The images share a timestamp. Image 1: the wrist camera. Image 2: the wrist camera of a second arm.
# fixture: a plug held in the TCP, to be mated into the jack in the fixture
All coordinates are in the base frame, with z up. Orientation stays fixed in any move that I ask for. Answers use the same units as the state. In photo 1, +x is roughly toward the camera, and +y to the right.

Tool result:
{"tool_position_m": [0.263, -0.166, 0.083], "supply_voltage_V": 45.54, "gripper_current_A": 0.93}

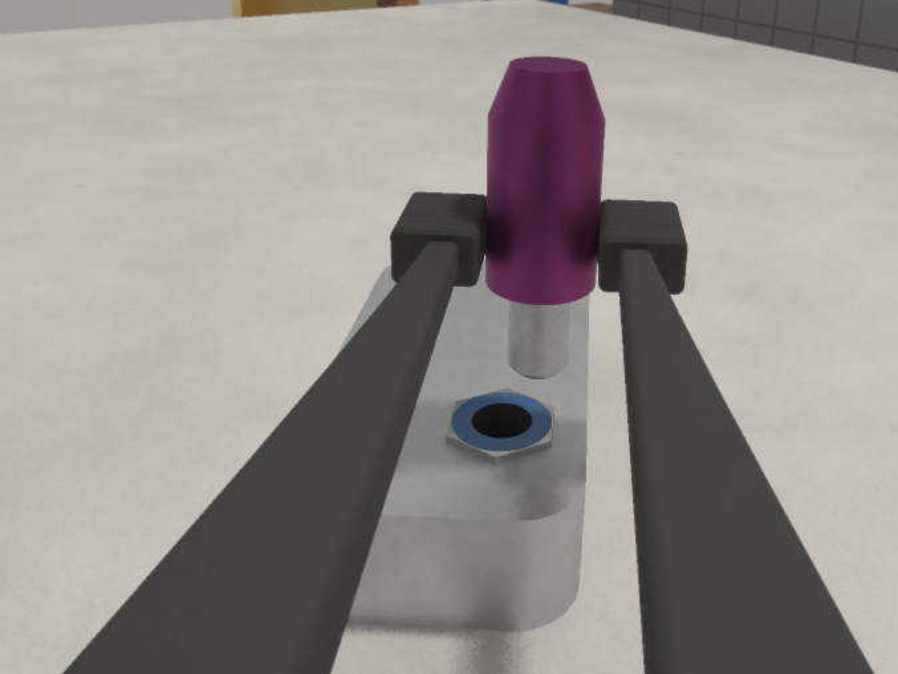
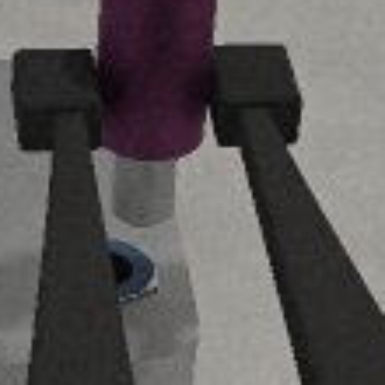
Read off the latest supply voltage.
45.54 V

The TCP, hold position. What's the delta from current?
[0.000, 0.000, 0.000]

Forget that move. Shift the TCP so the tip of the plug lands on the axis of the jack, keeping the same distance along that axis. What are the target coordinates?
[0.263, -0.171, 0.083]
